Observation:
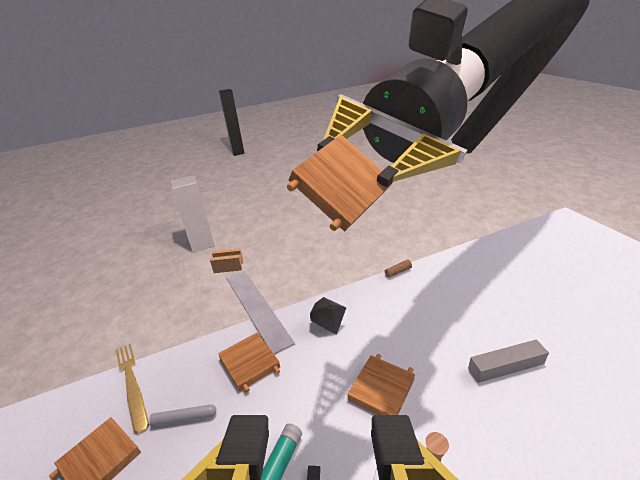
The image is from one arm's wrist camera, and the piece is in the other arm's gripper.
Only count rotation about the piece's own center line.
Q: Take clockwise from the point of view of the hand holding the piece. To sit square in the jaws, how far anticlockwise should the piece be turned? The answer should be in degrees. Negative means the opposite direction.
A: -18.4
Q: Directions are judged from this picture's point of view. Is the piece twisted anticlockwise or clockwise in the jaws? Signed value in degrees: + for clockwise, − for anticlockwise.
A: +18.4
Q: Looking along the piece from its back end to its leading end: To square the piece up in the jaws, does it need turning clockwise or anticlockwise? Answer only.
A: Clockwise
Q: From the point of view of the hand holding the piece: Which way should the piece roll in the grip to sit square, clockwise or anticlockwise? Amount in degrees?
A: Clockwise, 18.4°
